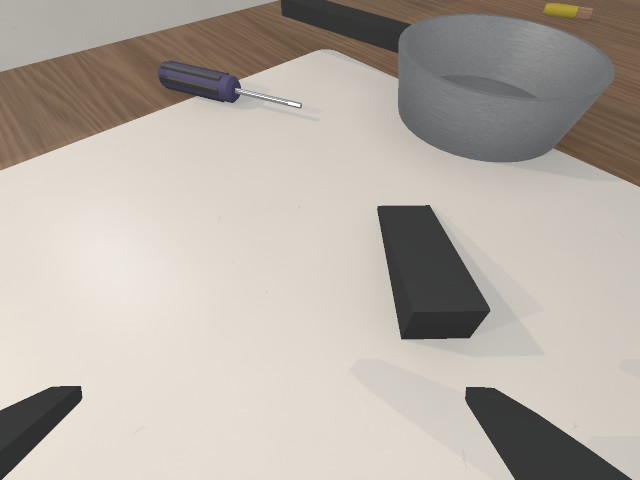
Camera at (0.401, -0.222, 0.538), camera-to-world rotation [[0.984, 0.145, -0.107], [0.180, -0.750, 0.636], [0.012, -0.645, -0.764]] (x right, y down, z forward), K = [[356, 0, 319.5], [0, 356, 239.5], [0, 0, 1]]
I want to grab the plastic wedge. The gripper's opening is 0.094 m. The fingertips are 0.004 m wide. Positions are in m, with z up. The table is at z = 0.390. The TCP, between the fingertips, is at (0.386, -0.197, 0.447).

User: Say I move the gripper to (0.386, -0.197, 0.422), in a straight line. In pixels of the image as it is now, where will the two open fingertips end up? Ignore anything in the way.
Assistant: (123, 418) and (438, 419)

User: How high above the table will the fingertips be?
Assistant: 0.032 m

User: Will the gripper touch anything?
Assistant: No.
